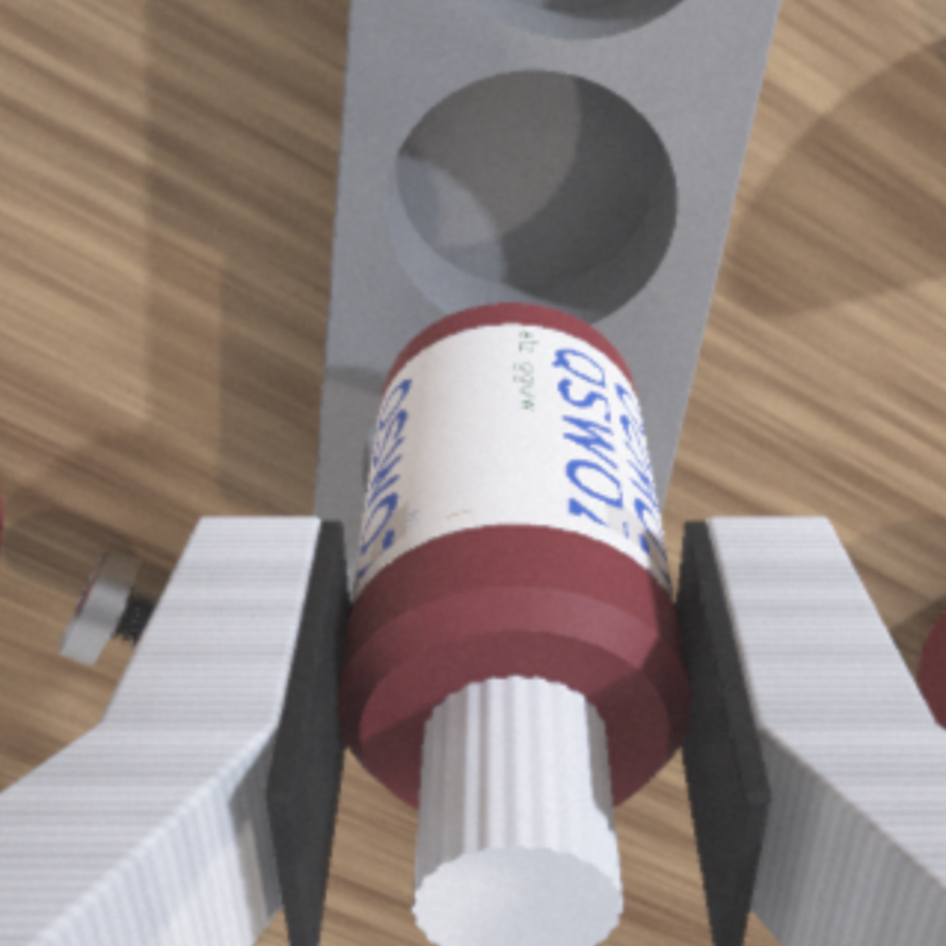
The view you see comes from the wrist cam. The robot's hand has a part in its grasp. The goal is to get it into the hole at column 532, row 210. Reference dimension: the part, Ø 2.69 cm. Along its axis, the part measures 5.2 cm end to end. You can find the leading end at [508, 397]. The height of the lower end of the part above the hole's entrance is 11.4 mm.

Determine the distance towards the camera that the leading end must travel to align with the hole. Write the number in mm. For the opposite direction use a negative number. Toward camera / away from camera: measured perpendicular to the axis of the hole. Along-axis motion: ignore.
16.7

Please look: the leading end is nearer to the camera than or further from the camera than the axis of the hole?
further

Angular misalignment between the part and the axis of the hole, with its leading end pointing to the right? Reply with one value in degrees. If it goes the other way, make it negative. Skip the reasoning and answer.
1
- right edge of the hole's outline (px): [677, 201]
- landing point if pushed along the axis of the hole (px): [507, 342]
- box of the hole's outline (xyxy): [386, 70, 677, 337]

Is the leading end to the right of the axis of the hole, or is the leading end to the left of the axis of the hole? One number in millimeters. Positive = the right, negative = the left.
-3.8

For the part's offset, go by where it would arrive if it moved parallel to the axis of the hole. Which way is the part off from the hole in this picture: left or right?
left
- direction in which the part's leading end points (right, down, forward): [0.00, -0.46, 0.89]
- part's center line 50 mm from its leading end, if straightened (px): [524, 838]
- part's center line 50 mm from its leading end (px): [517, 874]
